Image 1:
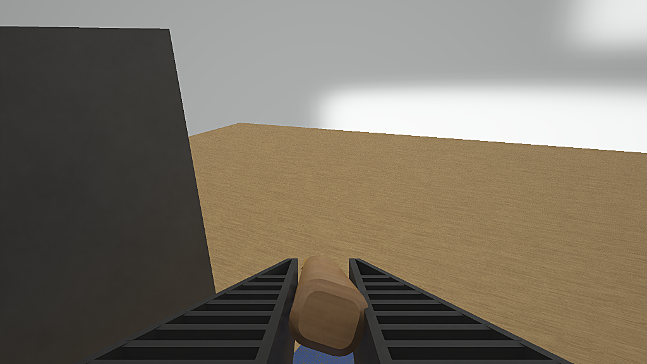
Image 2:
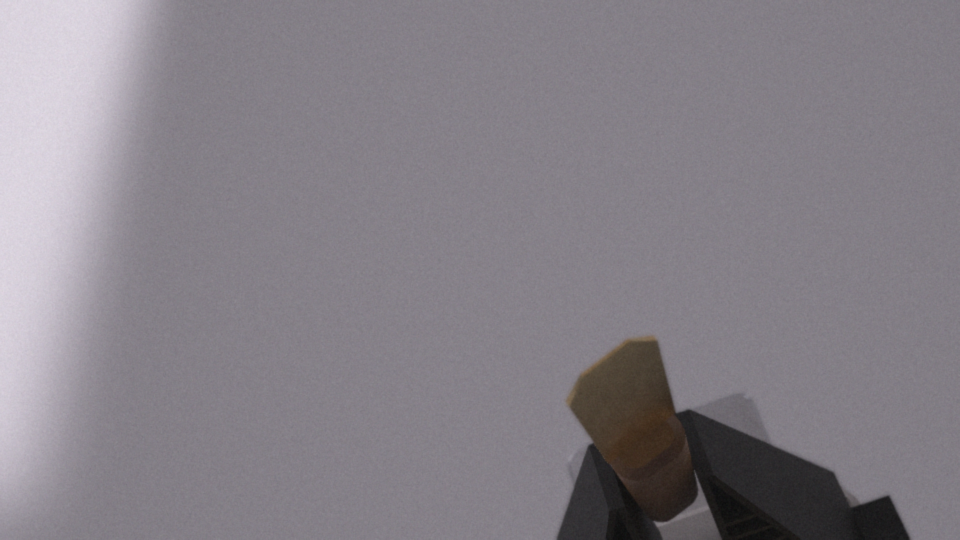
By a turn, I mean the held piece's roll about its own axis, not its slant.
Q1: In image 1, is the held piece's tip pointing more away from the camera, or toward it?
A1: Away
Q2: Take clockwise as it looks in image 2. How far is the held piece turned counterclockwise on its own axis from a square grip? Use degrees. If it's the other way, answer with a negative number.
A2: 18
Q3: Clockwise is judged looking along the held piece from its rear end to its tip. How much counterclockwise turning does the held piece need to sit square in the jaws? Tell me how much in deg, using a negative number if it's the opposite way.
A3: 18
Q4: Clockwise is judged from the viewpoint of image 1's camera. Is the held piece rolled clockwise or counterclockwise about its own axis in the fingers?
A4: Clockwise
